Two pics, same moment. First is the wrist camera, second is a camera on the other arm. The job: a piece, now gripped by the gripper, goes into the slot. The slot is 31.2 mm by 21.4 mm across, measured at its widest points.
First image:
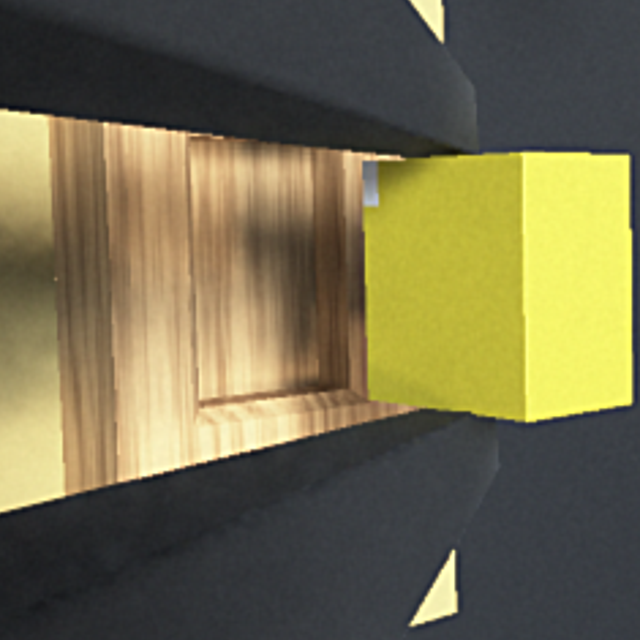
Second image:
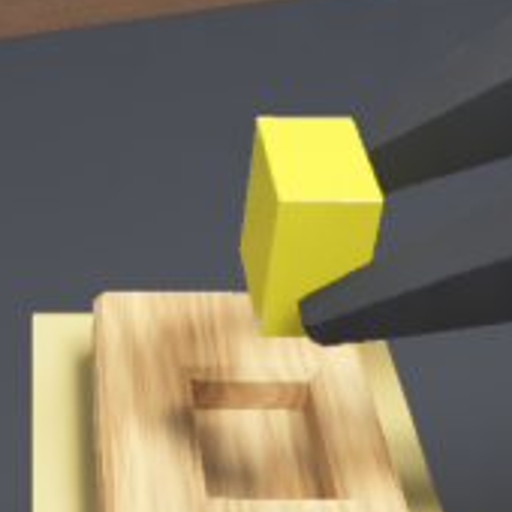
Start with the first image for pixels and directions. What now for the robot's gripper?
It's lined up and straight, so push it straight in.
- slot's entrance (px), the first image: (283, 269)
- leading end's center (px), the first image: (419, 277)
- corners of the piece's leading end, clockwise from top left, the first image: (361, 160), (468, 163), (472, 384), (367, 399)
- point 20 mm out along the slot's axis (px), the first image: (389, 273)
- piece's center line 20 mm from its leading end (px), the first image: (555, 283)
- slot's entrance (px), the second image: (262, 428)
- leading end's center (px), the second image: (294, 292)
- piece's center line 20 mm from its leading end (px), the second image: (313, 177)
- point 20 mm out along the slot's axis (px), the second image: (277, 331)
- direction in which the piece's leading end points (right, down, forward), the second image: [-0.03, 0.76, 0.65]
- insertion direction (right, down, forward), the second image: [-0.02, 0.76, 0.65]
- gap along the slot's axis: 27 mm
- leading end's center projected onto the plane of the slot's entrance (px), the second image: (272, 427)
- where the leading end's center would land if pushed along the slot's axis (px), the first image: (270, 272)
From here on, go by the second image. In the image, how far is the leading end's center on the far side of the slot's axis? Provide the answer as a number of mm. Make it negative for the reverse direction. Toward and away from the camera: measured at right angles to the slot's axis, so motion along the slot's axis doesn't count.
+1
